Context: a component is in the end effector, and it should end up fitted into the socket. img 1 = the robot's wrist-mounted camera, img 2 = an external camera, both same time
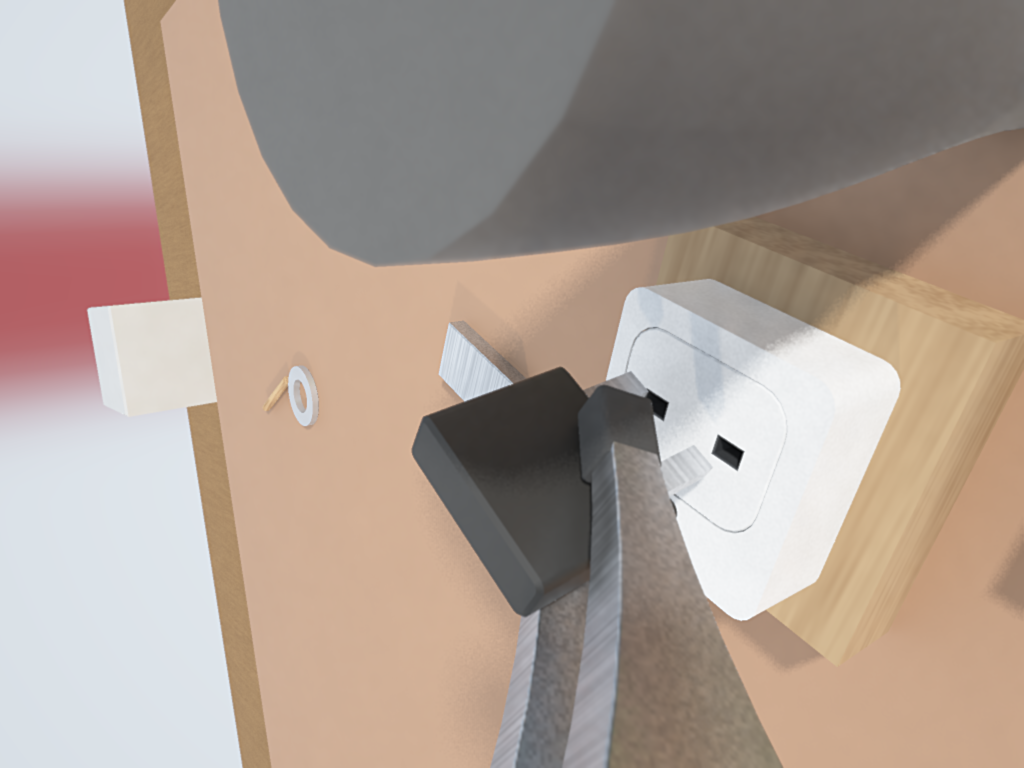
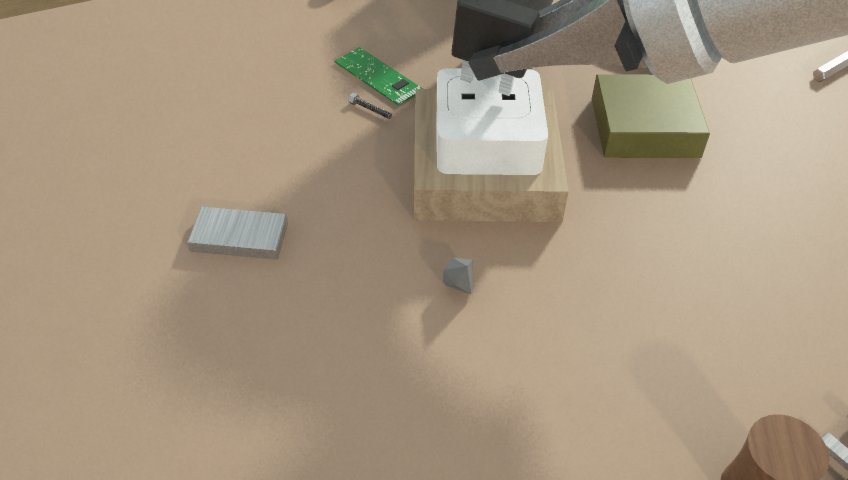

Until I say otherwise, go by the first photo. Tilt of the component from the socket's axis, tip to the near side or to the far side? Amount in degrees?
Near side, 3°
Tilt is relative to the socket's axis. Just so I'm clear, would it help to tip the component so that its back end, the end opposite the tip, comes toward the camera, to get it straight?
Yes
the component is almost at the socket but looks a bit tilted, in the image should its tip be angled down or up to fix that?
its tip should be angled down.
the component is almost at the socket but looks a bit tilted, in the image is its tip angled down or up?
its tip is angled up.
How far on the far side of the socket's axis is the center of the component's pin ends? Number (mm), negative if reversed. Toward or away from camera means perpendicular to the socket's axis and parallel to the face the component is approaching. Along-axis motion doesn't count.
0.2
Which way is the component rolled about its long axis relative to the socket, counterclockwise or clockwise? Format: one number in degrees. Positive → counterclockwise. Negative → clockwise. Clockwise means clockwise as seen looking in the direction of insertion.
-22
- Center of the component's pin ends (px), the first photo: [668, 422]
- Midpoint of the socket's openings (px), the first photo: [689, 427]
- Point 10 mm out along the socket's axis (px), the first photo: [659, 436]
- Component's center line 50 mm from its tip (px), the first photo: [488, 506]
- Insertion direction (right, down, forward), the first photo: [0.79, -0.16, 0.59]
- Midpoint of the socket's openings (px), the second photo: [488, 96]
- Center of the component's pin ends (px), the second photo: [485, 86]
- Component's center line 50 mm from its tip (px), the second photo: [497, 13]
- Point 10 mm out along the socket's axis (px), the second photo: [489, 82]
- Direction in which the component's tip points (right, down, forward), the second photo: [-0.06, 0.57, 0.82]
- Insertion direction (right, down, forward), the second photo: [-0.02, 0.67, 0.74]
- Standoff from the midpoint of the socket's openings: 5.8 mm
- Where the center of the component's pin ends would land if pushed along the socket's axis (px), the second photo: [484, 94]
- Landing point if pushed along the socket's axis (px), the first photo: [685, 417]
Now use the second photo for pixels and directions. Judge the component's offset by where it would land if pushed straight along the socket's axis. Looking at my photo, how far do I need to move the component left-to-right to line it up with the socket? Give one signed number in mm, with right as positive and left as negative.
+2.0 mm
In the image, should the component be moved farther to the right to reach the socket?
Yes
